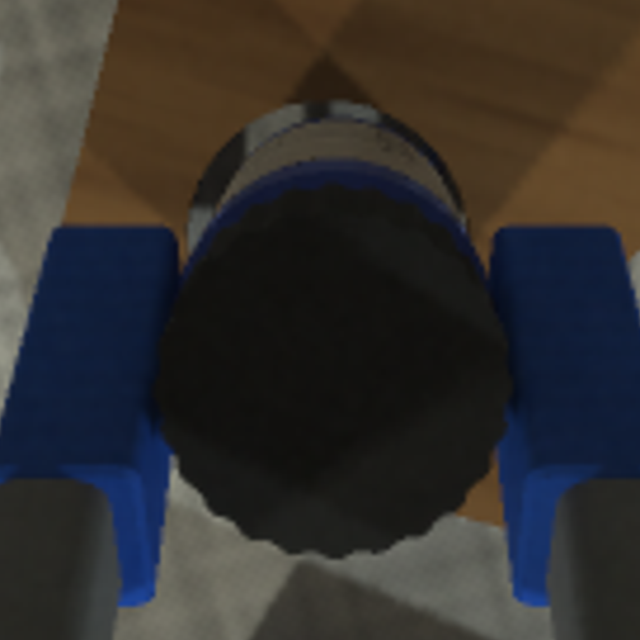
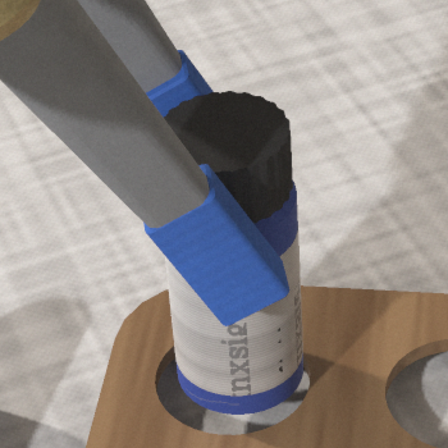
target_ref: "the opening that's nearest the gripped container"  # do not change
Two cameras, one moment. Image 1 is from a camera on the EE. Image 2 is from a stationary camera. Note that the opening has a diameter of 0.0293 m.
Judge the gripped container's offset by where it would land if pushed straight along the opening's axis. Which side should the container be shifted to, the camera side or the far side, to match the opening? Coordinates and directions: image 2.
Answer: The far side, 1 mm.

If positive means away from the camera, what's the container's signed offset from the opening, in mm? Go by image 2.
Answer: -1 mm

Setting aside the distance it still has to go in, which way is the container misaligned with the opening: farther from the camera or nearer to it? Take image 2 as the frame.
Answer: Nearer

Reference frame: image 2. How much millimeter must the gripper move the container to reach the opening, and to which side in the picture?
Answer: 2 mm to the left

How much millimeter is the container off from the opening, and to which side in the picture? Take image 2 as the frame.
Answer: 2 mm to the right

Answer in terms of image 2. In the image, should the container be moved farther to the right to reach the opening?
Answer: No
